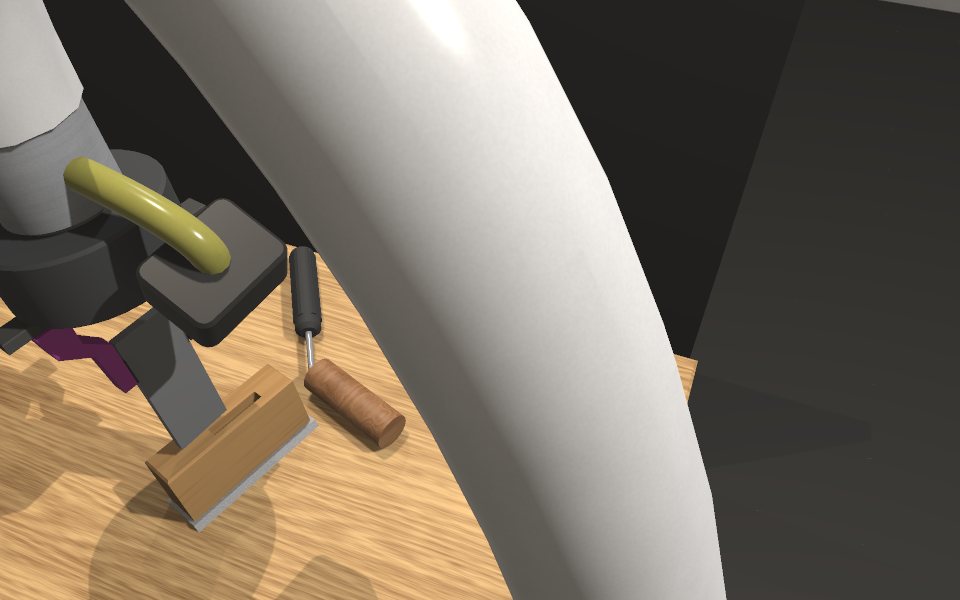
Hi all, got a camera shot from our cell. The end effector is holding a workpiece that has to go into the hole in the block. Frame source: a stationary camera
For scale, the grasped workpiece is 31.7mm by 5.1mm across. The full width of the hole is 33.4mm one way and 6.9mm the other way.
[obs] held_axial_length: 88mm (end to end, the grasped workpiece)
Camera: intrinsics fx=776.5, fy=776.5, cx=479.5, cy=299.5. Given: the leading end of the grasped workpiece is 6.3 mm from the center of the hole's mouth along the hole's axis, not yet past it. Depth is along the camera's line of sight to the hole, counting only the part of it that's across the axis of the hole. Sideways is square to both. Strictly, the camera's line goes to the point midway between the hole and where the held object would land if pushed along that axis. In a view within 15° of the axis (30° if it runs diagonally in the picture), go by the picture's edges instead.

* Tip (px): (202, 427)
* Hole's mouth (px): (235, 412)
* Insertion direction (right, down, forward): [0.12, 0.72, 0.69]
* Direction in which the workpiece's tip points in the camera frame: [0.09, 0.69, 0.72]
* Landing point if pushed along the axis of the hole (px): (206, 434)
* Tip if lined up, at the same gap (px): (231, 405)

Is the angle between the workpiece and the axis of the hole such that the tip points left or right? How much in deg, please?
Left, 0.4°

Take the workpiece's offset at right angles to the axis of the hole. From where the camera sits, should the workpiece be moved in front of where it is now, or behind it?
behind

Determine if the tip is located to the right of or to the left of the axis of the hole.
Left

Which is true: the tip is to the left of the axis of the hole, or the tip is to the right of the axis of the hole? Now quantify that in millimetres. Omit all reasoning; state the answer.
Left, 18.8 mm

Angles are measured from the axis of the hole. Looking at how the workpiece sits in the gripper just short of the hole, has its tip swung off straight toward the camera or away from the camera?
Its tip has swung 3.2° away from the camera.

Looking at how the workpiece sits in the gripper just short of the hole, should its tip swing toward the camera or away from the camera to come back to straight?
Its tip should swing 3.2° toward the camera.
